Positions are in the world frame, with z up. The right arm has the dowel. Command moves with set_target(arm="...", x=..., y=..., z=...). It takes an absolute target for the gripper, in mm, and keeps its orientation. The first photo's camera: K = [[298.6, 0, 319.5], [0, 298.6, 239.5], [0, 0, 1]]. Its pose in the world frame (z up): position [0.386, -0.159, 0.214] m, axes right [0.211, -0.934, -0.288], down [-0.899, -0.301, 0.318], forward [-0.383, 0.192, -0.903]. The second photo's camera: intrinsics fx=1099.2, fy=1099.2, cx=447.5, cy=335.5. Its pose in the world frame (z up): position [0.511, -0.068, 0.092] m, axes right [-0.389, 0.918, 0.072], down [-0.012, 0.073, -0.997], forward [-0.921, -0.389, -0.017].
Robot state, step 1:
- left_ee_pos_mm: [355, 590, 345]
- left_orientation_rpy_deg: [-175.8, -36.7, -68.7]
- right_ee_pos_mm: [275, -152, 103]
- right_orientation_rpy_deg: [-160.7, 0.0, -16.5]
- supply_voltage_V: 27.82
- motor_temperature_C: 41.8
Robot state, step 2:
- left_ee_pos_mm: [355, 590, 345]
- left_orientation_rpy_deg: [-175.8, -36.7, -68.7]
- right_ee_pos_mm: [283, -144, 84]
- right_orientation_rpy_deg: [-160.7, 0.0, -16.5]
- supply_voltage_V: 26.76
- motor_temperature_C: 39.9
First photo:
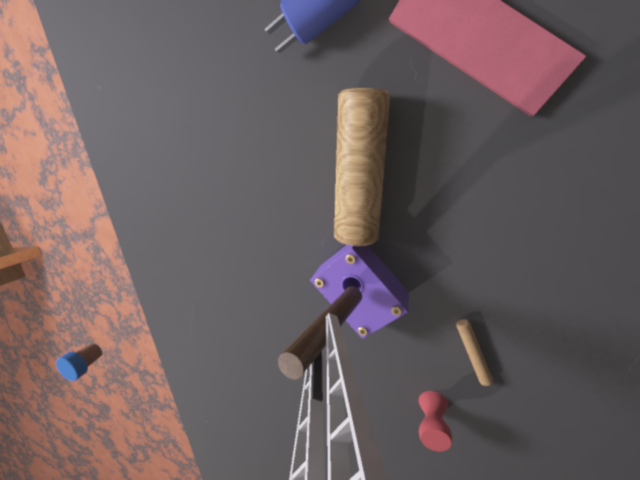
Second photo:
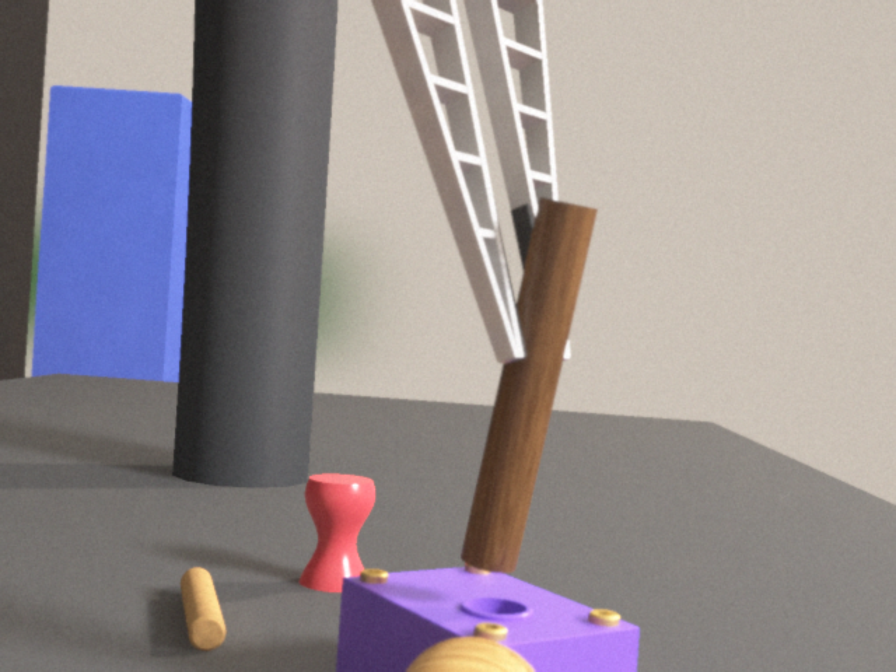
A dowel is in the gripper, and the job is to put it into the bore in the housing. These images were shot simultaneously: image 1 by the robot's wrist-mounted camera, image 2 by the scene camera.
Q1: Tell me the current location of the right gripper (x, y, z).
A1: [283, -144, 84]

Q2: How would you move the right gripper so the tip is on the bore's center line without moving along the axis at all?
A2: set_target(arm="right", x=284, y=-141, z=84)
